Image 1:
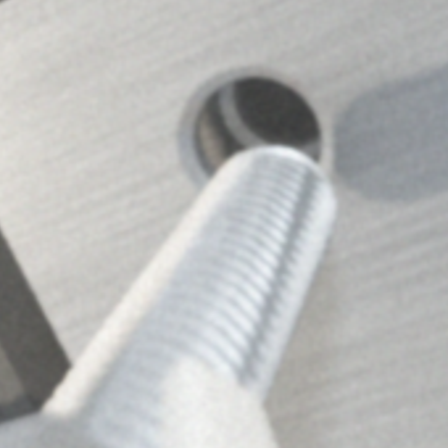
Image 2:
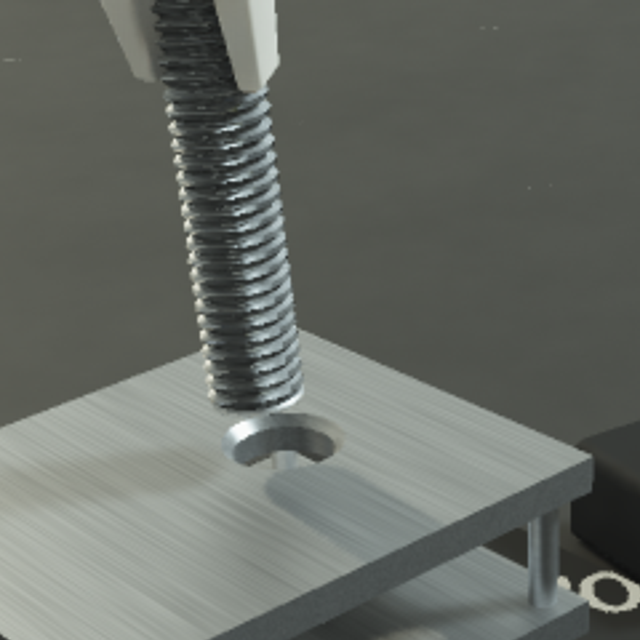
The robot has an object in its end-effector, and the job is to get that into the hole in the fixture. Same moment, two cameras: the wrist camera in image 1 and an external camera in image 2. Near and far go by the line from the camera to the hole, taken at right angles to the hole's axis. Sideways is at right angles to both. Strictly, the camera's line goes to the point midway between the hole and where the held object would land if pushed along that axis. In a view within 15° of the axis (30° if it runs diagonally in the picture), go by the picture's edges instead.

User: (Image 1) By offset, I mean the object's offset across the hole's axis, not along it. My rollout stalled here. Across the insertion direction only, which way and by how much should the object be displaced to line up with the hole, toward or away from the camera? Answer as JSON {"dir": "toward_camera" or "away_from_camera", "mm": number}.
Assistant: {"dir": "toward_camera", "mm": 1.9}
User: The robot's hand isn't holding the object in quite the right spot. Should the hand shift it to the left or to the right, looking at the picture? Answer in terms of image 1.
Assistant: It should shift it to the left.
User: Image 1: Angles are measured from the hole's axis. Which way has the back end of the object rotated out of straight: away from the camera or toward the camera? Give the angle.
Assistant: Away from the camera, 4°
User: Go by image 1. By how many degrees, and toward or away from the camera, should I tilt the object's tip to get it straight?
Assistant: 4 degrees, away from the camera.
